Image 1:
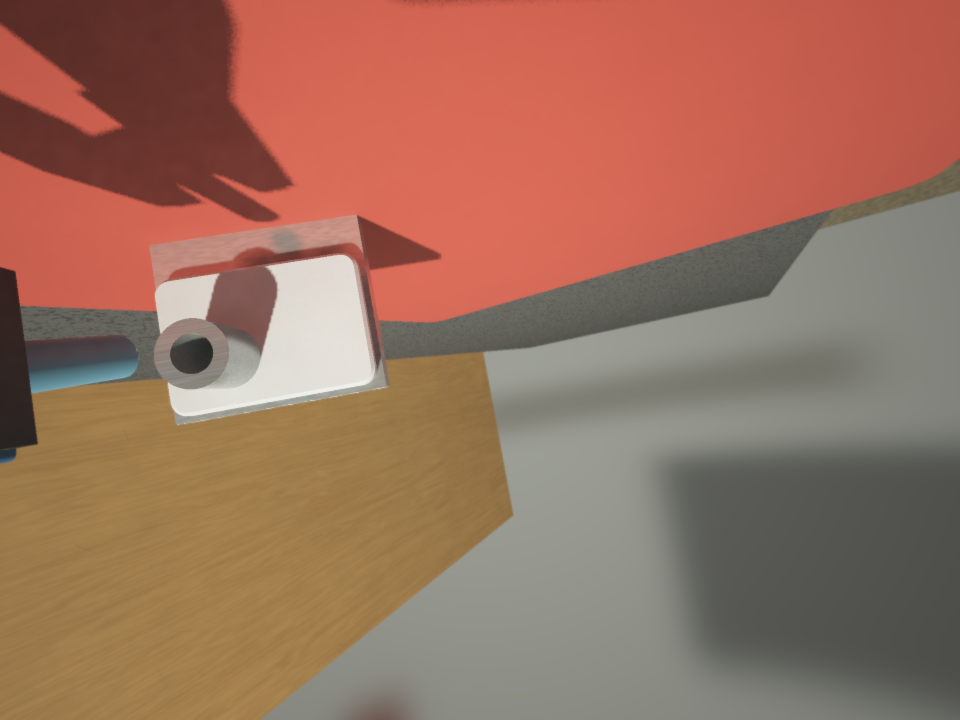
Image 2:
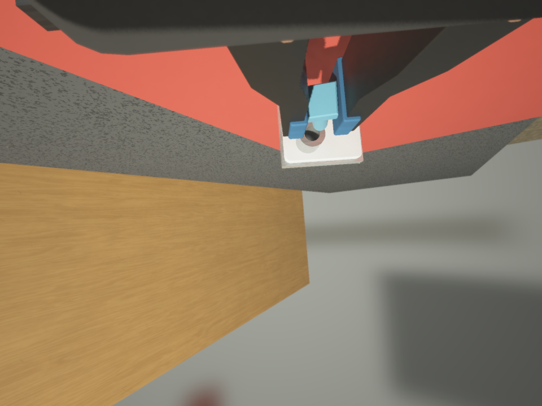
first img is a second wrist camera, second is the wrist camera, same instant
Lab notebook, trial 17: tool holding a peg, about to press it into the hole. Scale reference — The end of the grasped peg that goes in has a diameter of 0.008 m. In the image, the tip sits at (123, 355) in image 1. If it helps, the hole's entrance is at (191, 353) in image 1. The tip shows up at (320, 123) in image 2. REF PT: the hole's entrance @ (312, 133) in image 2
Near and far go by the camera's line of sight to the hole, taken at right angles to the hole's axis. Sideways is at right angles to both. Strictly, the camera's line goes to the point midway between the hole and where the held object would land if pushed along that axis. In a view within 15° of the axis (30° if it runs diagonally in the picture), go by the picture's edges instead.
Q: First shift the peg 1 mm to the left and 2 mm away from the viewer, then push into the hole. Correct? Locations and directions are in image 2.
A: No. Swing the peg's tail end 7° to the right and 15° away from the viewer, pivoting on its tip. Then make that move, and push it straight in.
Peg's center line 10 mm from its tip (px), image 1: (62, 363)
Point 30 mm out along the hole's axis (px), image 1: (76, 339)
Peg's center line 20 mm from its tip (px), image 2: (320, 113)
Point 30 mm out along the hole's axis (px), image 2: (324, 112)
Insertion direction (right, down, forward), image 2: [-0.02, 0.06, 1.00]
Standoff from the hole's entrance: 21 mm
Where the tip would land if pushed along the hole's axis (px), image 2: (312, 136)
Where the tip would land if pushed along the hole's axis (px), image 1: (193, 361)
